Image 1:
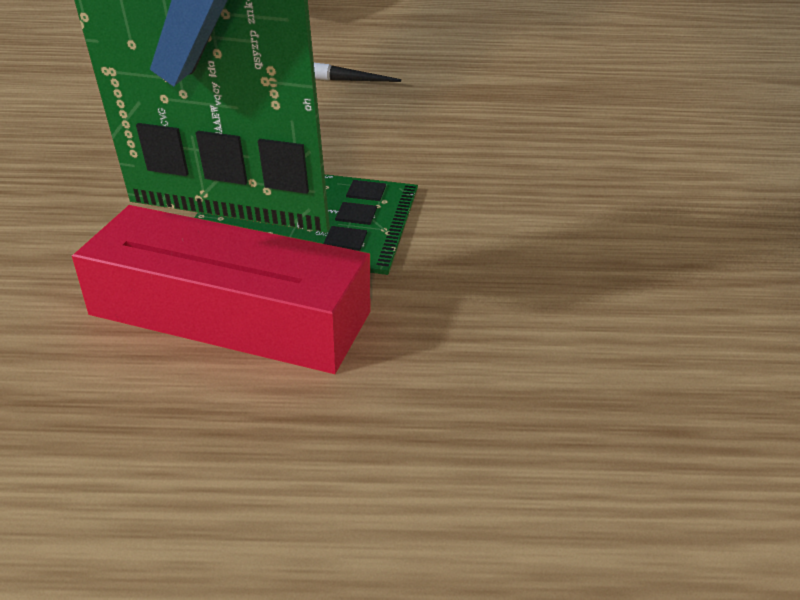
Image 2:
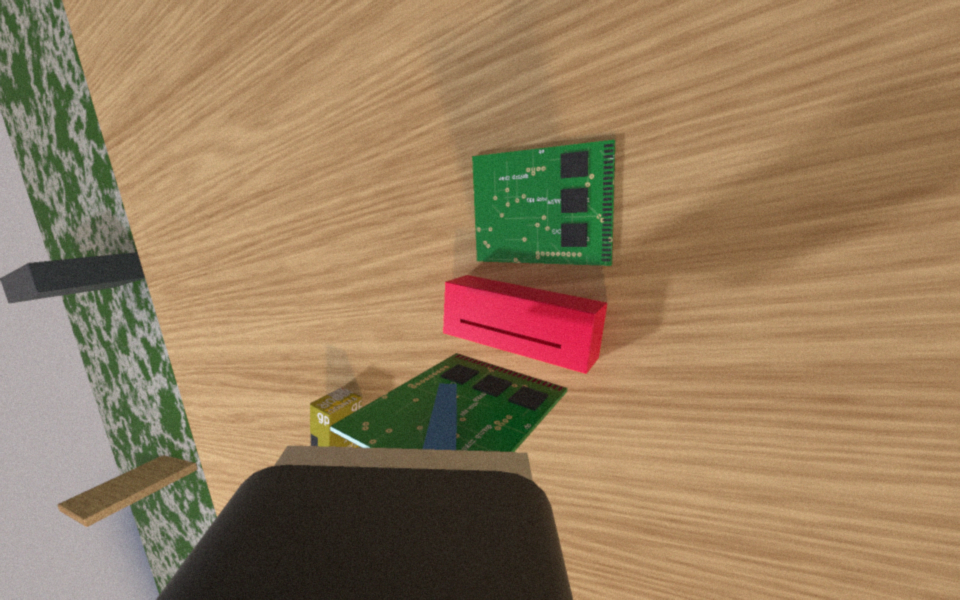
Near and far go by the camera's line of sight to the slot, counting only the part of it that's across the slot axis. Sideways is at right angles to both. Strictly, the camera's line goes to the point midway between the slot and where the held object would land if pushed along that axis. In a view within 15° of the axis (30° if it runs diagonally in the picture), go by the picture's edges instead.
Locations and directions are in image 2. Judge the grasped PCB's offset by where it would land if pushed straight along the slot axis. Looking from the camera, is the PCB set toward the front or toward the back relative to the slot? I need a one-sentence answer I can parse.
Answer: It is set toward the front.
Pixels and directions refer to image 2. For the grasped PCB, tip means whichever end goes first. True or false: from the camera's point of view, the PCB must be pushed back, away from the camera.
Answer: True
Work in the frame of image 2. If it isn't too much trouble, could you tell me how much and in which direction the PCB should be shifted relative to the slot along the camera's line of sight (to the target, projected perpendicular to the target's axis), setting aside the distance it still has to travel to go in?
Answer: 2 mm away from the camera
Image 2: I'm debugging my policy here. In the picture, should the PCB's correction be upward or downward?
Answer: Upward
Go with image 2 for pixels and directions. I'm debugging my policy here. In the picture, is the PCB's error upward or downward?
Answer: Downward
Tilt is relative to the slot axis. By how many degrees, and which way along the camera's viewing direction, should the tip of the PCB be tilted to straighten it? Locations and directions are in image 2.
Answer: 3° away from the camera
